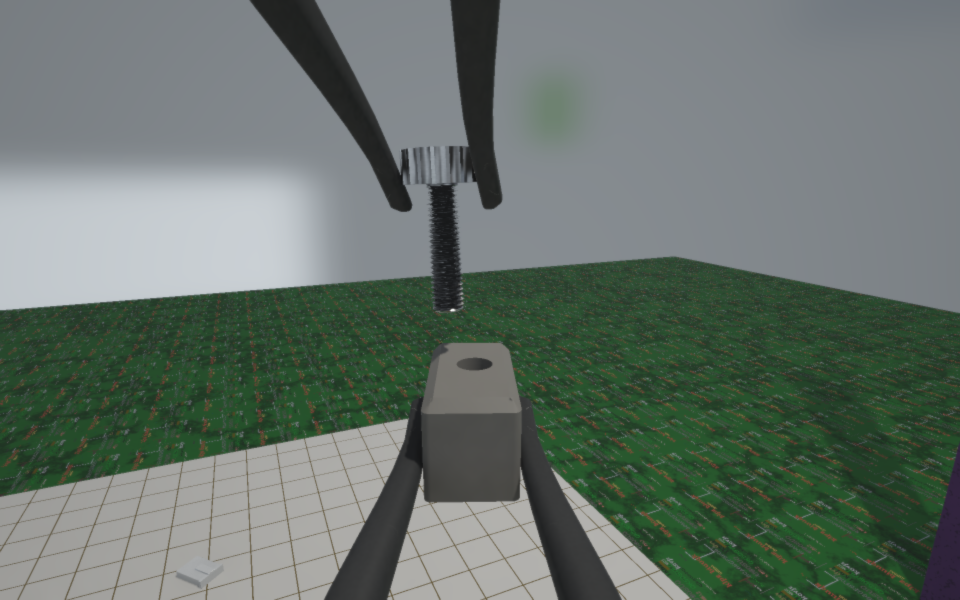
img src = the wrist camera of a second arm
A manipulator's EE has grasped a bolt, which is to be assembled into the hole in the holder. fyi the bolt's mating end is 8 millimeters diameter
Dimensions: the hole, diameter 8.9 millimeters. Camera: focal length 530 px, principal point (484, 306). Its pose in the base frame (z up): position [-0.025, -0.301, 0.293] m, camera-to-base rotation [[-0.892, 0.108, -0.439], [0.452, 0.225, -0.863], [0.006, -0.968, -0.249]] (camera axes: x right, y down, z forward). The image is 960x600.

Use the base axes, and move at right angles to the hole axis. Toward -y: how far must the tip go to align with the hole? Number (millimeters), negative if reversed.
-10.1
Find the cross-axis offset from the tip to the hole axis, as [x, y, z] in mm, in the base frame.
[-2.4, 10.1, 0.0]
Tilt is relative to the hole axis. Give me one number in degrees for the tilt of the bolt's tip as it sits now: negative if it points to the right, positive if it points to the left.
-2.1°
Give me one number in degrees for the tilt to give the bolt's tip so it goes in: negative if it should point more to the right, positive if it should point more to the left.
+2.1°
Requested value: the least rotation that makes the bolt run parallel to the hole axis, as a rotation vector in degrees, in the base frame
[-3, -1, 0]
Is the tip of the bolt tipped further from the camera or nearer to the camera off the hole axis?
nearer
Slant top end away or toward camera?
toward
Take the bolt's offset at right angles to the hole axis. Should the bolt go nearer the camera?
Yes
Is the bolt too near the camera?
No
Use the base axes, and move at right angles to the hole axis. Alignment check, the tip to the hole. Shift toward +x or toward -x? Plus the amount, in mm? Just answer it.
2.4 mm -x
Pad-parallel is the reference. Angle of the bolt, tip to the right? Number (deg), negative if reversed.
0.0
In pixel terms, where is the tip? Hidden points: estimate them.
(448, 309)
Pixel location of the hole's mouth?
(474, 363)
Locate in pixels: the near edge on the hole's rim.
(475, 370)
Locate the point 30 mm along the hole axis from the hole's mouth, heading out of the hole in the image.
(474, 241)
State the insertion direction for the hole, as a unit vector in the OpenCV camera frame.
[0.00, 0.97, 0.25]
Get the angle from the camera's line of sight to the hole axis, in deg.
69.4
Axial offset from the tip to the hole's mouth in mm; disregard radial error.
11.7 mm
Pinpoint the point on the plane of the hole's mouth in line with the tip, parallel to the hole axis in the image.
(449, 352)
